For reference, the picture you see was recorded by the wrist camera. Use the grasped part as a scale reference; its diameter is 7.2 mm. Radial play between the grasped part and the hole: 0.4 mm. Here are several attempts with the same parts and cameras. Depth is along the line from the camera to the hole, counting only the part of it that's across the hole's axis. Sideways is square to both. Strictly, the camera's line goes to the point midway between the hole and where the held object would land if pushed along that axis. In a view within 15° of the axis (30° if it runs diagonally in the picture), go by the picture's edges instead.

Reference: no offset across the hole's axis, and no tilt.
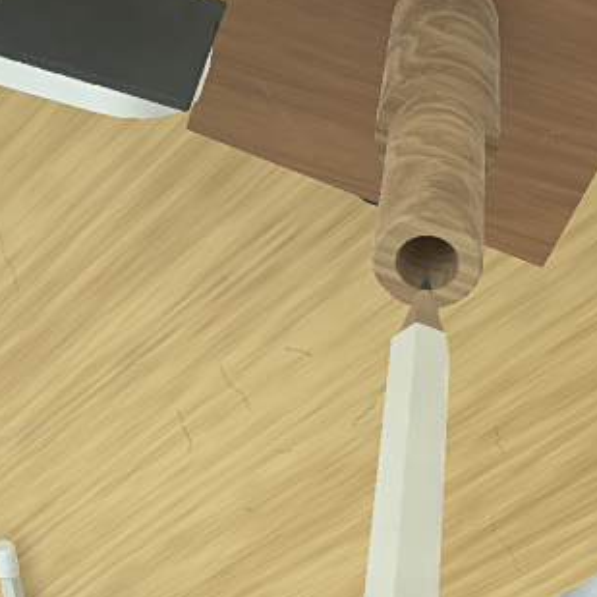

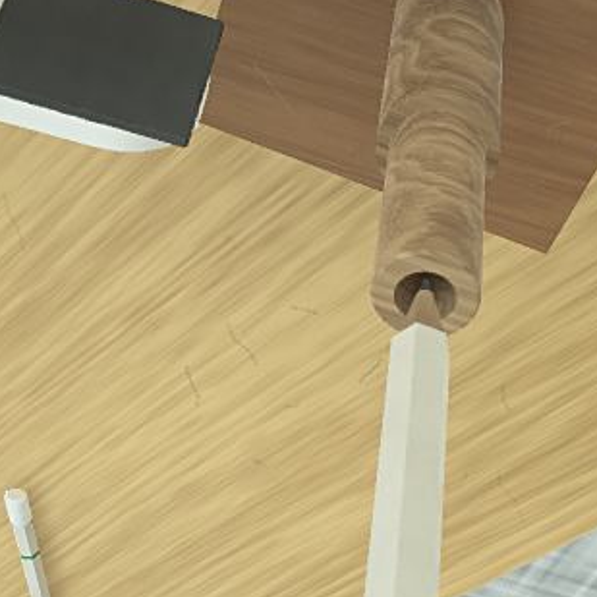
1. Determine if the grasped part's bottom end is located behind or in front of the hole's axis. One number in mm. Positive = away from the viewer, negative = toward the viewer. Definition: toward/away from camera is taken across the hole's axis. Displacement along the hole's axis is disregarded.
-4
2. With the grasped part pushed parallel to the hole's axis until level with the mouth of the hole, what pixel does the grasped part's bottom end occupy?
(426, 272)

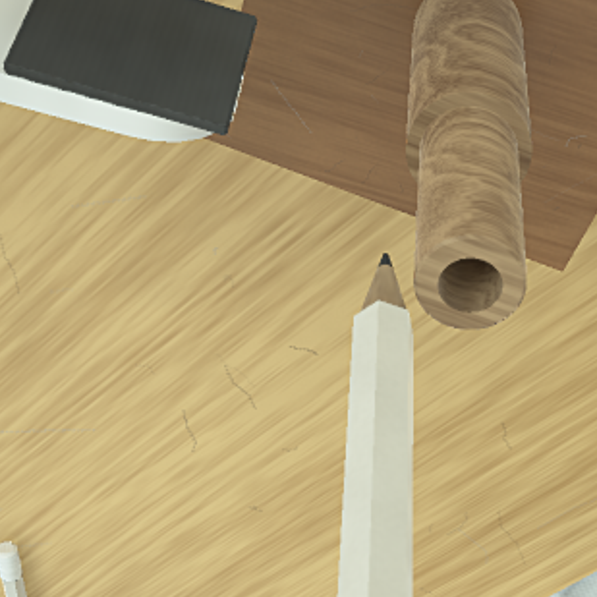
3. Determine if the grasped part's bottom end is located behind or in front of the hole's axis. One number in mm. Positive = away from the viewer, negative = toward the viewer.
-4
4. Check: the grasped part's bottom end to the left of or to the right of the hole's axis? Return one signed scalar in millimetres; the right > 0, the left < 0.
-10
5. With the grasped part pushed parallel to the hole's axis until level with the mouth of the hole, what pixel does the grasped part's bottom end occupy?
(385, 254)

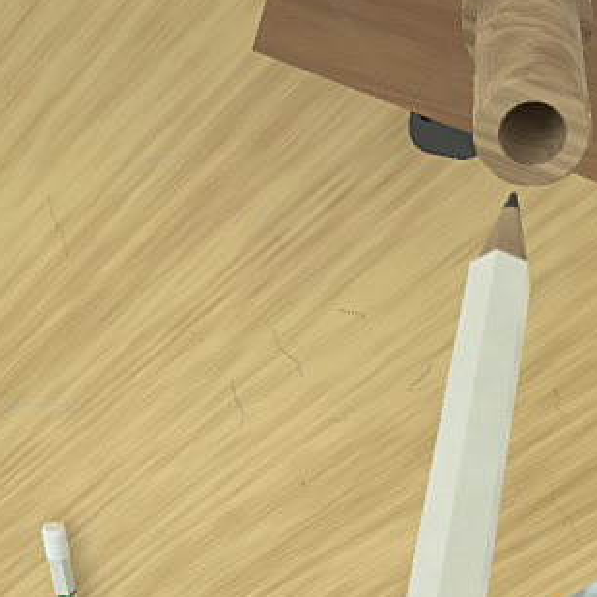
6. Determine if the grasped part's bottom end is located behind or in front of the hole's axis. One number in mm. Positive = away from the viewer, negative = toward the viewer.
3
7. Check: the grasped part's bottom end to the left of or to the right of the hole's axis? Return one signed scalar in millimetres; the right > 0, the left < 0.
-2
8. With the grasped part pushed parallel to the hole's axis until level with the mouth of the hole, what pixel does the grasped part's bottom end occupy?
(513, 159)

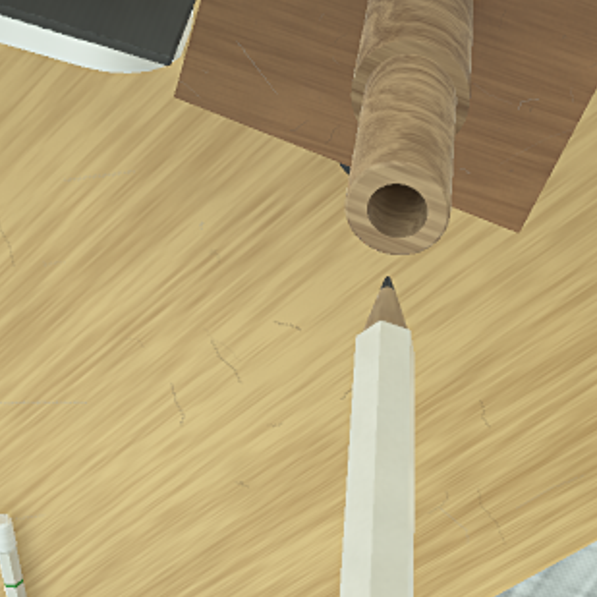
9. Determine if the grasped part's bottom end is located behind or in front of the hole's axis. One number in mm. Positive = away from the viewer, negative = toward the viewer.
0
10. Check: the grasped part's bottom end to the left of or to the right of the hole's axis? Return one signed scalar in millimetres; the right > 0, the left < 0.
0
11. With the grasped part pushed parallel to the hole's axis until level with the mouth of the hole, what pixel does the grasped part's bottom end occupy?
(395, 211)

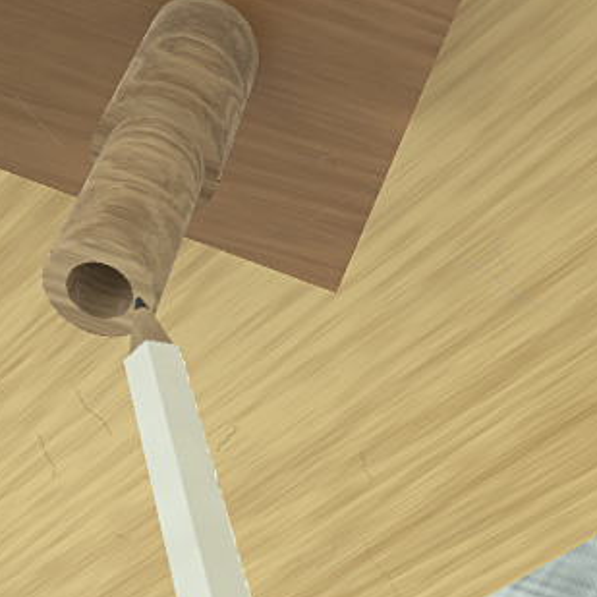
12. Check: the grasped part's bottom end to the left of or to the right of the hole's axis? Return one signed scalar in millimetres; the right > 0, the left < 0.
5
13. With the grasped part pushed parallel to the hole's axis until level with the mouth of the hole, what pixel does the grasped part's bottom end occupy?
(141, 291)

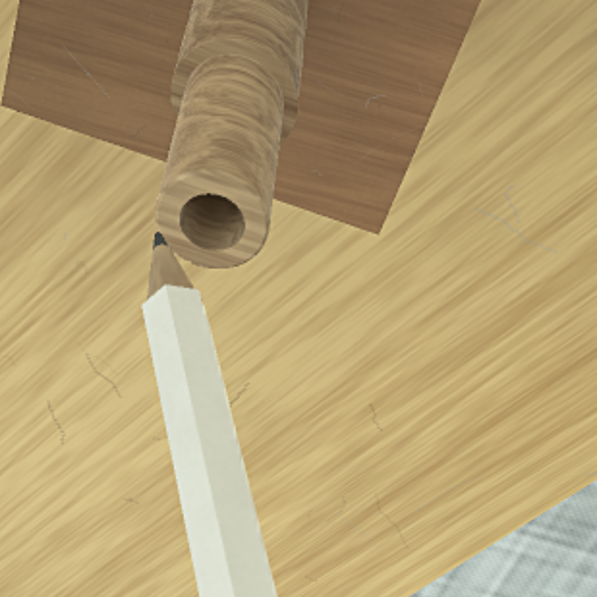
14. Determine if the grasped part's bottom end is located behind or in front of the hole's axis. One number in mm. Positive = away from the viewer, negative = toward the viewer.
-3
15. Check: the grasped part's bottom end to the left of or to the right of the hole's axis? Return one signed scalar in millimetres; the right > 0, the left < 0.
-6
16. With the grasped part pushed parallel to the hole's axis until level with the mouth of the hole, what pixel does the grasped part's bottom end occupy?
(168, 189)

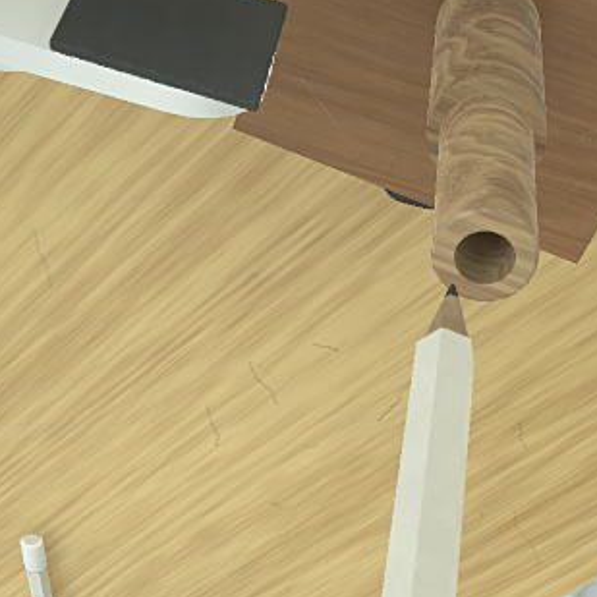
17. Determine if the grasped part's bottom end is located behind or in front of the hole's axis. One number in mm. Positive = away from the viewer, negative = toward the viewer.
-2
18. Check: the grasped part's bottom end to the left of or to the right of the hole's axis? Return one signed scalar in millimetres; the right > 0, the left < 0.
-4
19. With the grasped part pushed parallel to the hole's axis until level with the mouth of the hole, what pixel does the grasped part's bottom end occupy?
(454, 245)
